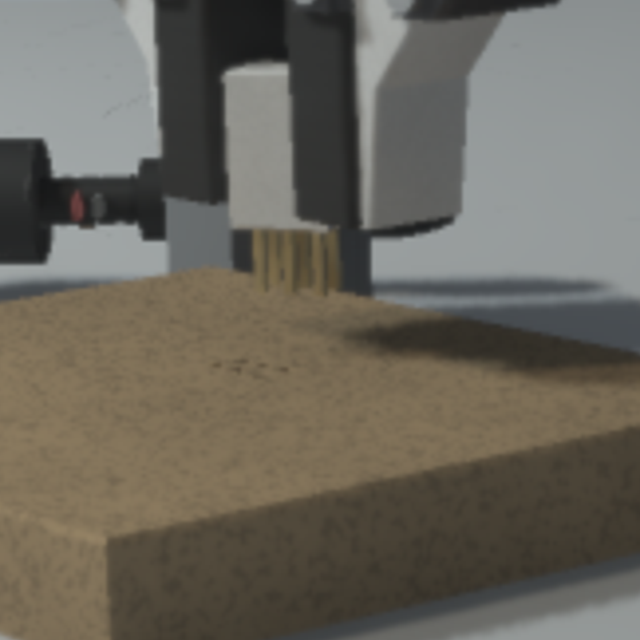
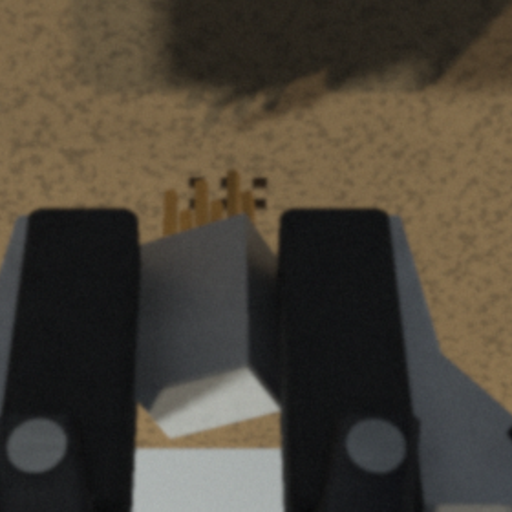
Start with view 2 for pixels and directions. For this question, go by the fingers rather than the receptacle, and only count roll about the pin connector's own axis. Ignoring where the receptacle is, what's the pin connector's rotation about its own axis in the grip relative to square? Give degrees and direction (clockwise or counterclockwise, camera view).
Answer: 25° counterclockwise
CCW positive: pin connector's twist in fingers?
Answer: +25°
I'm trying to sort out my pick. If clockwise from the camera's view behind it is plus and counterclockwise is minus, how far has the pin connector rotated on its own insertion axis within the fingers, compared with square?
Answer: -25°
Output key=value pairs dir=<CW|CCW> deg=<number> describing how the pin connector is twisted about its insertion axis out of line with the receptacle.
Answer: dir=CCW deg=25
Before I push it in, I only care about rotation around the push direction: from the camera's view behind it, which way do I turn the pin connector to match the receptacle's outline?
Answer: Clockwise
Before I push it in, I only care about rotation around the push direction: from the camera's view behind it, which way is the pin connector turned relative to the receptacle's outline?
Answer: Counterclockwise
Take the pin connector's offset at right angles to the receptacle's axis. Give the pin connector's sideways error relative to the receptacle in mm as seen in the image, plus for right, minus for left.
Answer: -2.0 mm
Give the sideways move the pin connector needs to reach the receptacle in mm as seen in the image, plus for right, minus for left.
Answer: +2.0 mm
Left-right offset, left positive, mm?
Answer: 2.0 mm
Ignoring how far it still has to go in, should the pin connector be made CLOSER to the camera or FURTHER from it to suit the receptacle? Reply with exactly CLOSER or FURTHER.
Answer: FURTHER
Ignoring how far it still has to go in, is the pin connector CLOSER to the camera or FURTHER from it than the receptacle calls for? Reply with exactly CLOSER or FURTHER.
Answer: CLOSER
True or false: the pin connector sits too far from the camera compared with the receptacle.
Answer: False
